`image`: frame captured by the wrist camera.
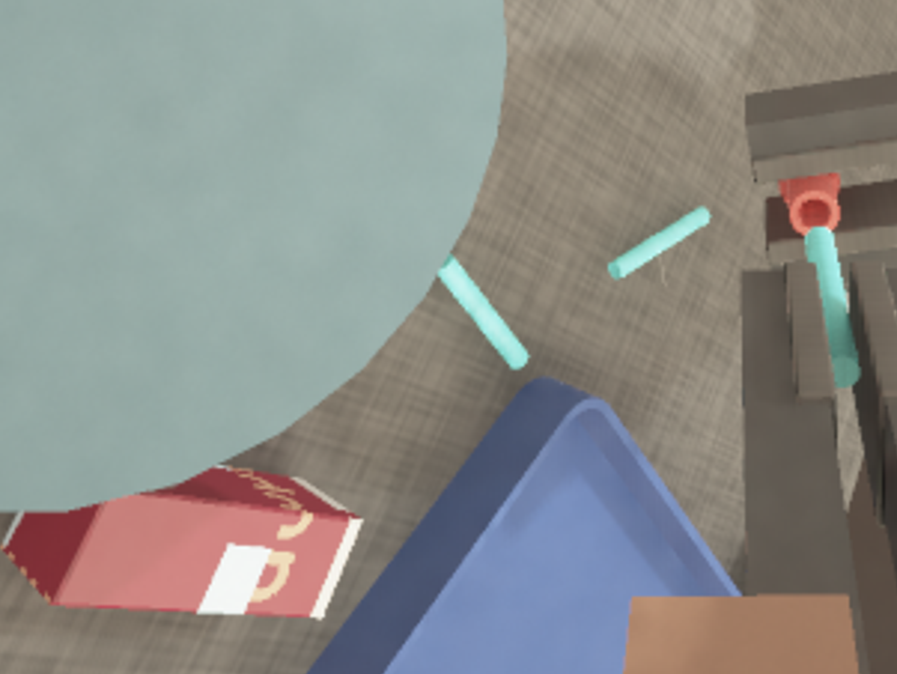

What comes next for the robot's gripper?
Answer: It's lined up and straight, so push it straight in.
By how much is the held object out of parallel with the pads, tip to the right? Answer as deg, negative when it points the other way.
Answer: 0
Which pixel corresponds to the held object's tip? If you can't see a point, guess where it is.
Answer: (819, 239)
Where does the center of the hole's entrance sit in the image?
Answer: (814, 213)
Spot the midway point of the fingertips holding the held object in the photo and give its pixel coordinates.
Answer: (832, 318)
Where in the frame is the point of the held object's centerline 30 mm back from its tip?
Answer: (835, 337)
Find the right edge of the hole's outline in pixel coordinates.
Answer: (831, 211)
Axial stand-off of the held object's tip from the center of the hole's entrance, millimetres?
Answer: 10 mm
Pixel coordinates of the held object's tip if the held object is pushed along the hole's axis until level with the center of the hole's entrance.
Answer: (814, 213)
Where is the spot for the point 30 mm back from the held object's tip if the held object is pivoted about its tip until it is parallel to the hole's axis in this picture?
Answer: (835, 337)
